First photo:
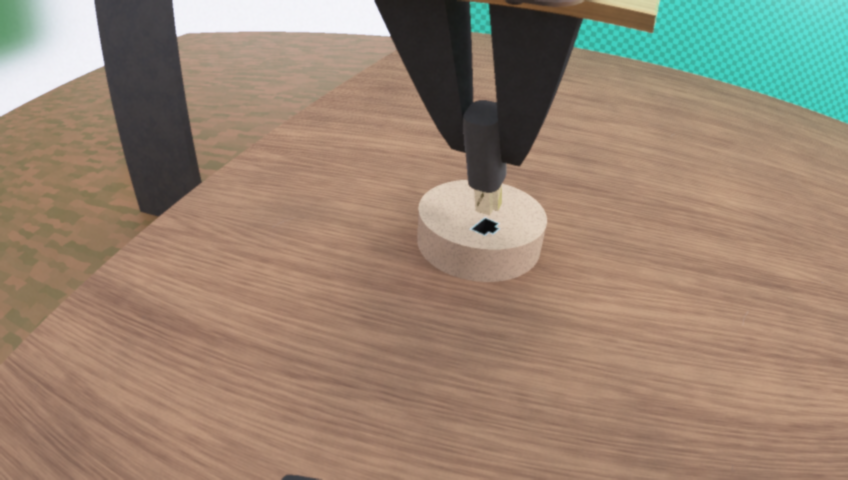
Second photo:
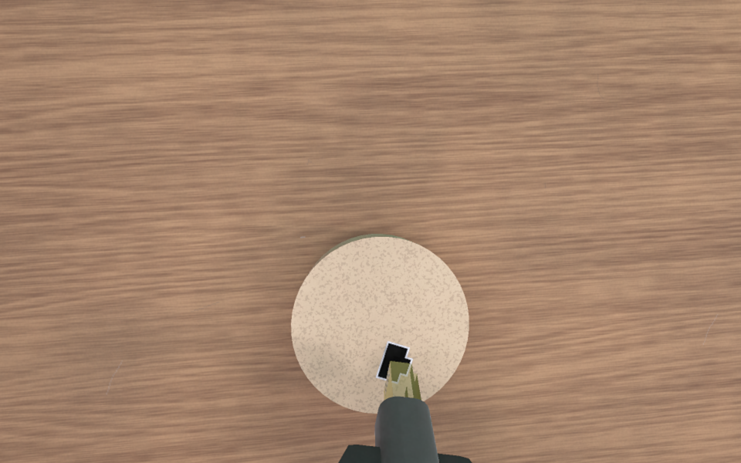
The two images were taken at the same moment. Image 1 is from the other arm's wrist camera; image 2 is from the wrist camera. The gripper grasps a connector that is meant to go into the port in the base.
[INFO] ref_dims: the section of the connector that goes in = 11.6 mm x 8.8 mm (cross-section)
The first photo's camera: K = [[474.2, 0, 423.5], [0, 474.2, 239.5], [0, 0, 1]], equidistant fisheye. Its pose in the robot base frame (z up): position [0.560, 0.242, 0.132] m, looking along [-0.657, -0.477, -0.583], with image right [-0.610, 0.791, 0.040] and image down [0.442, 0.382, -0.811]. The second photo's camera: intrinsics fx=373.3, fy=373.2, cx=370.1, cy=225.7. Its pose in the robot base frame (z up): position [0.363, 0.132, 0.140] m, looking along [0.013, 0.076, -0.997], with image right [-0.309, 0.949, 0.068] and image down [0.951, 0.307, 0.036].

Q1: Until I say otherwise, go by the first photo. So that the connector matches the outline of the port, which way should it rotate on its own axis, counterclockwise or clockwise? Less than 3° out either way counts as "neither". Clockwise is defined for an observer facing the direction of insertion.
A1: clockwise

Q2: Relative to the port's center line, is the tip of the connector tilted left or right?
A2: right

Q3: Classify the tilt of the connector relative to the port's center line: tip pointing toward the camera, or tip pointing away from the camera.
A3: away
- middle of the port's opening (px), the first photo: (485, 226)
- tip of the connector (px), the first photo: (488, 204)
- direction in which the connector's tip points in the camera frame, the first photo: [0.12, 0.61, 0.78]
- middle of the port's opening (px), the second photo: (392, 362)
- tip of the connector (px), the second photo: (397, 377)
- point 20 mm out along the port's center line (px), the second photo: (401, 390)
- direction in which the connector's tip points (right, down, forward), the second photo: [0.00, -0.35, 0.94]
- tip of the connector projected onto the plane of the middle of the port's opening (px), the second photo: (392, 362)
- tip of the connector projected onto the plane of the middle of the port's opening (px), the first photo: (485, 226)

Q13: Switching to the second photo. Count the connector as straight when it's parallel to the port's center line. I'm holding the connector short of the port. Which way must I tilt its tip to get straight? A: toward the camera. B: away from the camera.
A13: B
